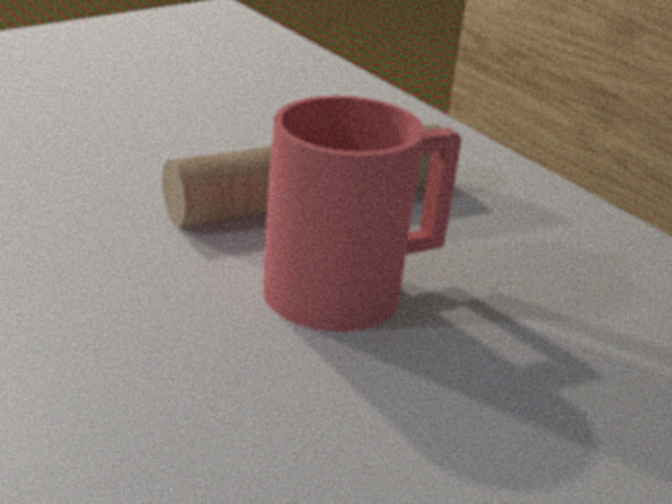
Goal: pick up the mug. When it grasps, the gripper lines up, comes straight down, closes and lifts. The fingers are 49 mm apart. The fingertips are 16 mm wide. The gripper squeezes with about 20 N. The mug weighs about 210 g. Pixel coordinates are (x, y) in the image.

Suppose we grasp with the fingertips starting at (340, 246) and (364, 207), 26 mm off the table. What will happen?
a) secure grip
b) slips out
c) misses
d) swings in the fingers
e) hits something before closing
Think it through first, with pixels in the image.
Way in: clear.
The fingers overlap it by 72 mm from their tips.
Width at the pads: 5 mm
Once gripped, the pads press on it head-on.
Weight: about 210 g
Center of mass: (348, 221), 30 mm horizontally from the middle of where it's gripped
The pads can hold that.
Answer: a
